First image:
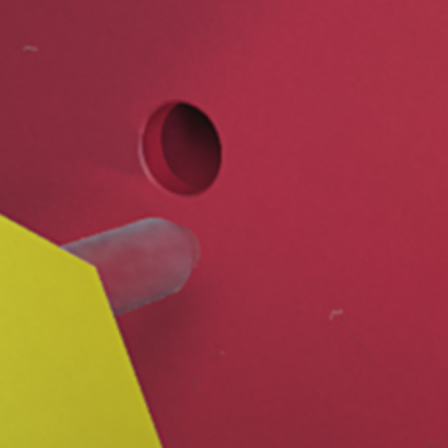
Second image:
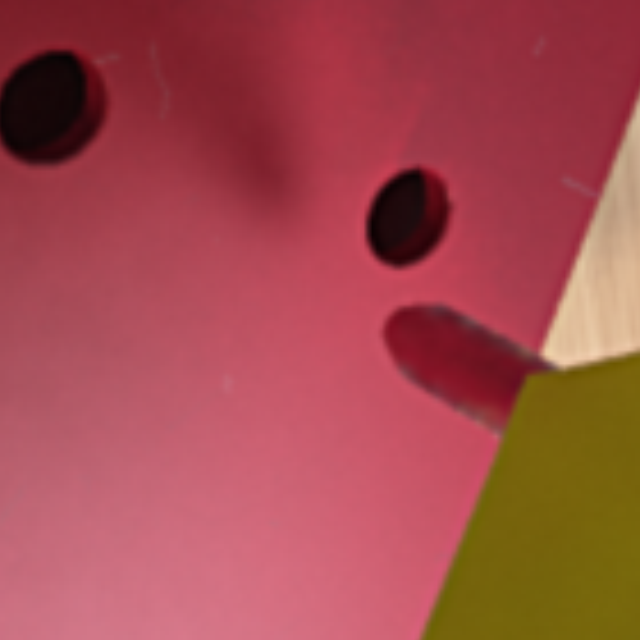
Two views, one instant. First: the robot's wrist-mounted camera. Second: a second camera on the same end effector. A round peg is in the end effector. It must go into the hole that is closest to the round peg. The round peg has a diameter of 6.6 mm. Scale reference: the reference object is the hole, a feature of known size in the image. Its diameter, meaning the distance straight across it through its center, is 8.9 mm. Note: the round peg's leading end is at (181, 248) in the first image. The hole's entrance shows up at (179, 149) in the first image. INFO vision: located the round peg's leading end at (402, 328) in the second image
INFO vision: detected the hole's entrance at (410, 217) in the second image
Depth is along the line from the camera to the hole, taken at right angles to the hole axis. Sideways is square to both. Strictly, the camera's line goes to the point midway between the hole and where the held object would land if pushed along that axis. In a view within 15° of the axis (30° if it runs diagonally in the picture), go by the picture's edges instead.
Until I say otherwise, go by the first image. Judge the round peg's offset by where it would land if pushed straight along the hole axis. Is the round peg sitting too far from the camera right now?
No
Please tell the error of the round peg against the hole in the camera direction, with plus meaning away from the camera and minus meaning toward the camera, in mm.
-4.1 mm
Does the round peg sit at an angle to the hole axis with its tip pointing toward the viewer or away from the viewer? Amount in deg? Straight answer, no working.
0°
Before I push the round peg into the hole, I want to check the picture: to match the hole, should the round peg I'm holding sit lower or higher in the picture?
higher
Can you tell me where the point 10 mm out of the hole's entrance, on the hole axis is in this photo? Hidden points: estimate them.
(124, 164)
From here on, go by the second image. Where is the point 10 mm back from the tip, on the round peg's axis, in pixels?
(473, 369)
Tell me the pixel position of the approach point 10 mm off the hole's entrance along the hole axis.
(474, 250)
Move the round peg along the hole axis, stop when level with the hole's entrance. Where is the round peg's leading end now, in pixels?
(328, 284)
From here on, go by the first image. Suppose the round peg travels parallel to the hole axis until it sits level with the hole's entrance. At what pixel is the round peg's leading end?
(243, 224)
